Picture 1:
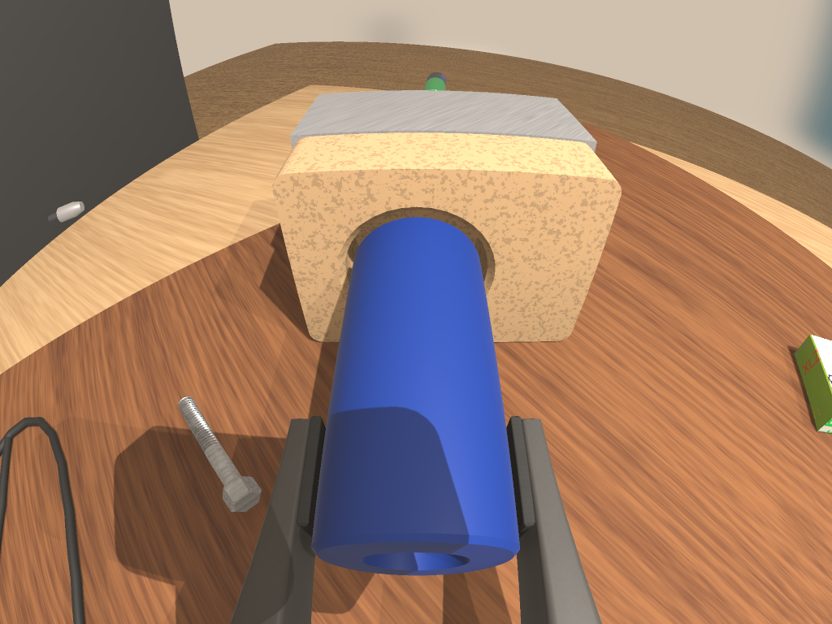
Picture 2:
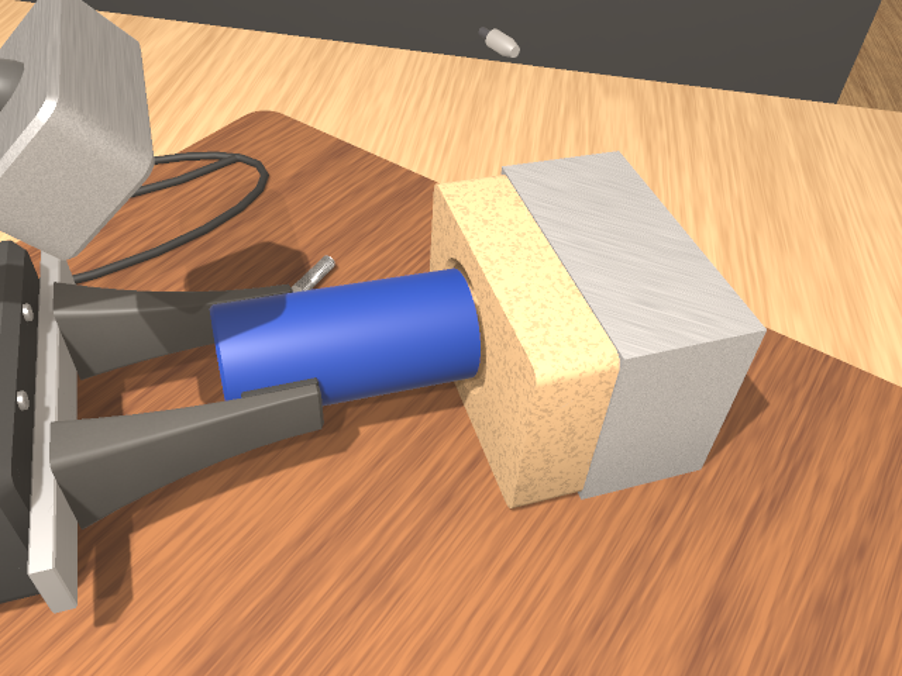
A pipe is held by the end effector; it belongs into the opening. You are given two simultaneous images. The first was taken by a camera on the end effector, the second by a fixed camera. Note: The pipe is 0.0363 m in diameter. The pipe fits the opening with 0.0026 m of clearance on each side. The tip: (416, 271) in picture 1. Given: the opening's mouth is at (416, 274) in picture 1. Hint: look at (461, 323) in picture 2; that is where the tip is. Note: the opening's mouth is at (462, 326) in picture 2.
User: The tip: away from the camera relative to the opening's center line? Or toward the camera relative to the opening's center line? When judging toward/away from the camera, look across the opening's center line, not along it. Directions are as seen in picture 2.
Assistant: toward

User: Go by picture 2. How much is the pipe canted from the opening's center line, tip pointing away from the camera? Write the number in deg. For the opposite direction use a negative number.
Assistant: 0

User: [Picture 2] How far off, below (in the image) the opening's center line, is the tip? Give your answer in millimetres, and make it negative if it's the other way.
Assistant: -1

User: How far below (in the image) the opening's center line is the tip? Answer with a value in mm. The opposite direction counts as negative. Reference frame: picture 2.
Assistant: -1

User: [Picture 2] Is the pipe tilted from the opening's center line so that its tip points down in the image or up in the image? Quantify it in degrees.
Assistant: down, 1 deg

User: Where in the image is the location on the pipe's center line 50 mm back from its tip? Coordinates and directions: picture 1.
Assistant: (416, 429)

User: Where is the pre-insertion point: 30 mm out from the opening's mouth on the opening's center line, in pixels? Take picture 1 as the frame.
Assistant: (416, 357)

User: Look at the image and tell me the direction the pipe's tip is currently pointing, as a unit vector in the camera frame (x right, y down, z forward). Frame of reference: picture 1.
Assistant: [0.00, -0.71, 0.70]

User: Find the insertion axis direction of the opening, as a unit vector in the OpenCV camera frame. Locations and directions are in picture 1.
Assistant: [0.00, -0.72, 0.69]

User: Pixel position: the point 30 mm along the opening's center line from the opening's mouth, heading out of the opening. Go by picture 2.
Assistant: (373, 342)

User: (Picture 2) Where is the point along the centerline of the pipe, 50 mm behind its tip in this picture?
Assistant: (309, 349)

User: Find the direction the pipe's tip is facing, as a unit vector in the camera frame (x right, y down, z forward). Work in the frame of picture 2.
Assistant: [0.95, -0.17, 0.26]

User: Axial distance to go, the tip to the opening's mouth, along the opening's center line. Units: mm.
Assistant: 0 mm

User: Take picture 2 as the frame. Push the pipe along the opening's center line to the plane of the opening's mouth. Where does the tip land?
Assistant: (462, 323)

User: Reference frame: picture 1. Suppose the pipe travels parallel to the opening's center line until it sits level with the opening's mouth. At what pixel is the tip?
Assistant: (416, 270)
